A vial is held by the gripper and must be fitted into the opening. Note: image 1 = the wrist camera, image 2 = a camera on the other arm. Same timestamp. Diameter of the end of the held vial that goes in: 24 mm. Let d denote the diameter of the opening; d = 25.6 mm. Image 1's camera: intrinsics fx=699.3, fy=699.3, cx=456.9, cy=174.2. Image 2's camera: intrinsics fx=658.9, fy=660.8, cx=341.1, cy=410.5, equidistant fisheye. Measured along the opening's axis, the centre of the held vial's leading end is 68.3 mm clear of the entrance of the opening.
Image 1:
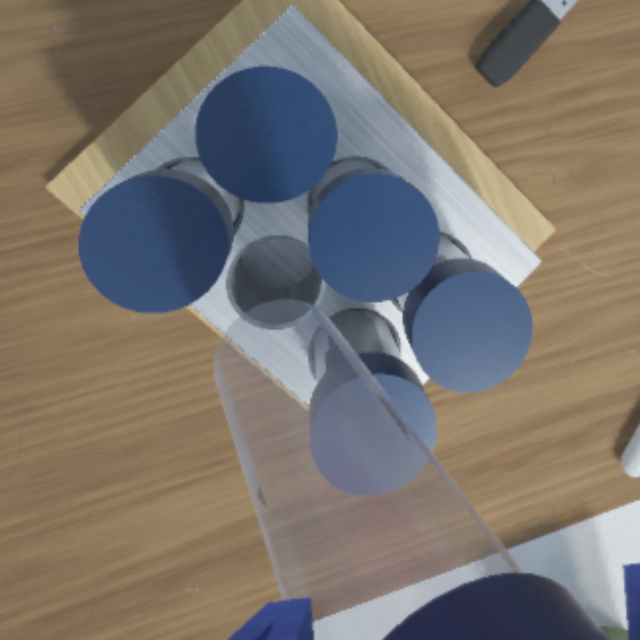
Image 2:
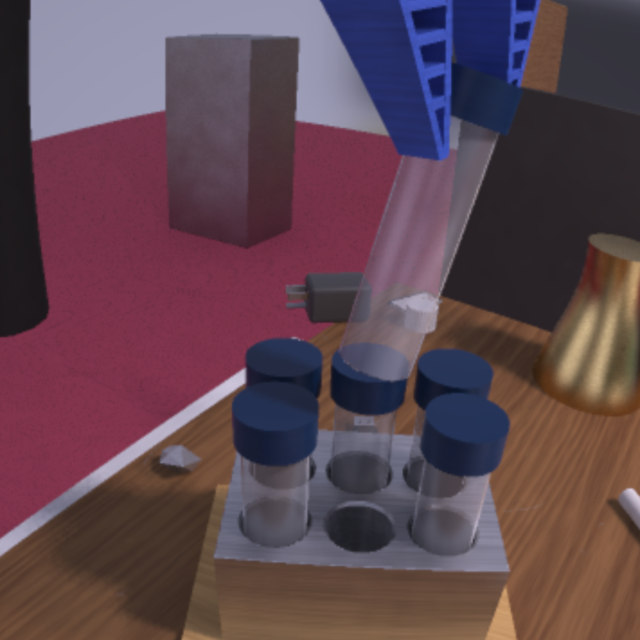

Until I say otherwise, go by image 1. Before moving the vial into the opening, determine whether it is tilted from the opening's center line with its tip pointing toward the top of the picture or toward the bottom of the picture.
Up
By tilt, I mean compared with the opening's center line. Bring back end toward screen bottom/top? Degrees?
Toward screen top, 5°
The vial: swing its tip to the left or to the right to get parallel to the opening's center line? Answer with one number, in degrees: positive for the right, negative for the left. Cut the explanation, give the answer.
13
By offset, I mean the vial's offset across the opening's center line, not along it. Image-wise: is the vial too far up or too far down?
Too far up
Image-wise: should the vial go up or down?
Down
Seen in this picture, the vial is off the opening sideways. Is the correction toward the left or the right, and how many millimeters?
Toward the left, 2 mm
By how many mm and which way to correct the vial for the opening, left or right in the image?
2 mm left
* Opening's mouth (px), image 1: (276, 282)
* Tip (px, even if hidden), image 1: (277, 356)
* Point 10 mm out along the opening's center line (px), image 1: (275, 292)
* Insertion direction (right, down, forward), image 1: [-0.22, -0.11, 0.97]
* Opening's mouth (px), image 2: (359, 525)
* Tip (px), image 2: (374, 363)
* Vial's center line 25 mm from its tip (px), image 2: (399, 292)
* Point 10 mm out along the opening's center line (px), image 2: (362, 506)
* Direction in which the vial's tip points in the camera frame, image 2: [-0.29, 0.84, 0.46]
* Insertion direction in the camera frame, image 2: [-0.06, 0.82, 0.57]
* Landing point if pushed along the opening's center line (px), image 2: (357, 519)
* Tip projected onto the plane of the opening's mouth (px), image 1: (283, 271)
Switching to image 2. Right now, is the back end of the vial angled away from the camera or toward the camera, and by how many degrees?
Away from the camera, 7 degrees
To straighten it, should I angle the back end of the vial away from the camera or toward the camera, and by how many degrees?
Toward the camera, 7 degrees
